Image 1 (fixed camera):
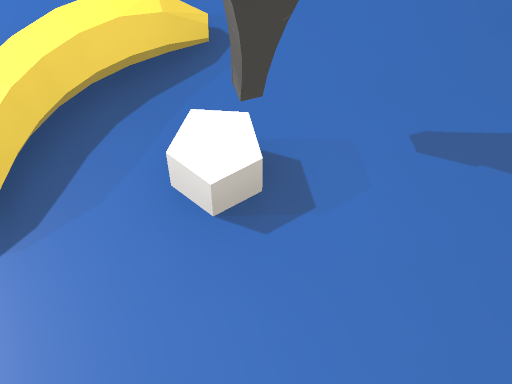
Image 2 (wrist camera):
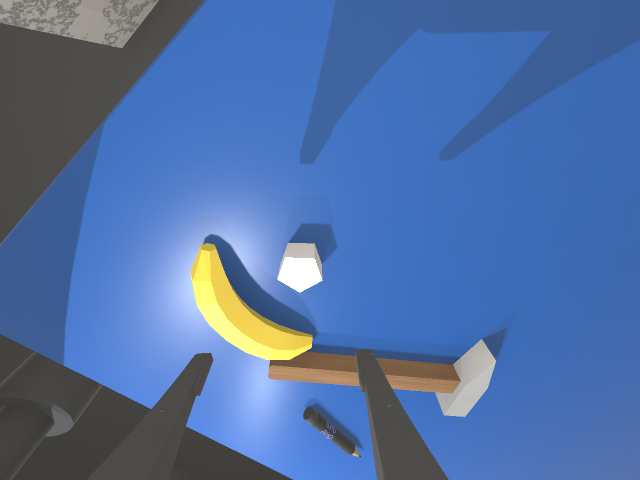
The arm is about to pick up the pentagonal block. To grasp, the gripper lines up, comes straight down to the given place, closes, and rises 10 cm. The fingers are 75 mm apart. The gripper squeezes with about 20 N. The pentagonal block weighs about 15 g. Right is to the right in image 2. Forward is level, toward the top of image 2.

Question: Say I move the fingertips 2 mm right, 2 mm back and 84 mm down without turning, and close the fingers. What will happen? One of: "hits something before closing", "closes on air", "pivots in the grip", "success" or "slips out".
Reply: success
